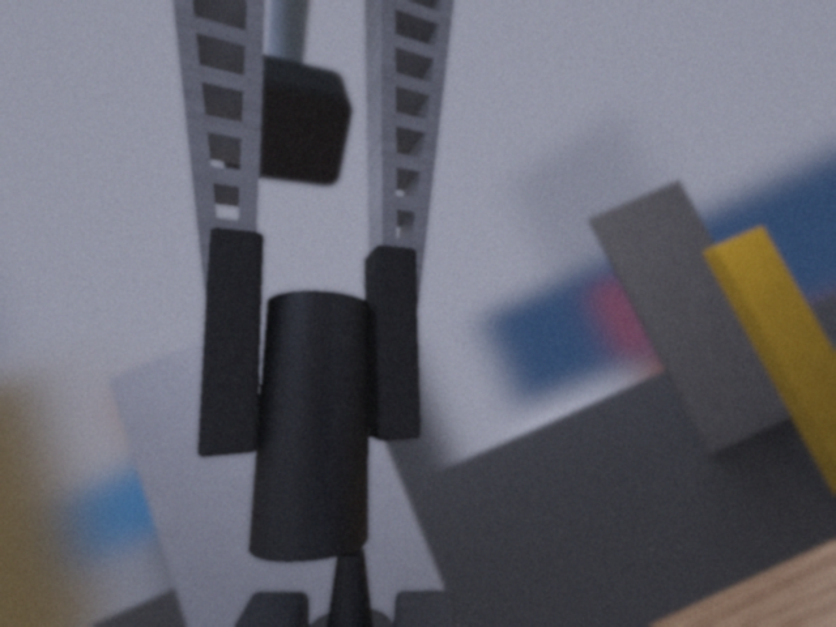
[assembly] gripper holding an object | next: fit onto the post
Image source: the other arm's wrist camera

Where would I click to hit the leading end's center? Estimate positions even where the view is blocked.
(310, 544)

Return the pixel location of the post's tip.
(351, 551)

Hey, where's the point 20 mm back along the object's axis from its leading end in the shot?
(315, 413)

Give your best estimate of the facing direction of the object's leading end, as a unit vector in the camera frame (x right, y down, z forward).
[0.02, 0.97, -0.26]

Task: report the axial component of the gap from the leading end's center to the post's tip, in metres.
0.001

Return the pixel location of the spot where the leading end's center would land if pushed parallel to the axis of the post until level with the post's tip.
(310, 554)

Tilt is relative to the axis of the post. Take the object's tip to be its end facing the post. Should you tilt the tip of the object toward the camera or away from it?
away

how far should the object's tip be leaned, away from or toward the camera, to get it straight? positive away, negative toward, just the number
+4°
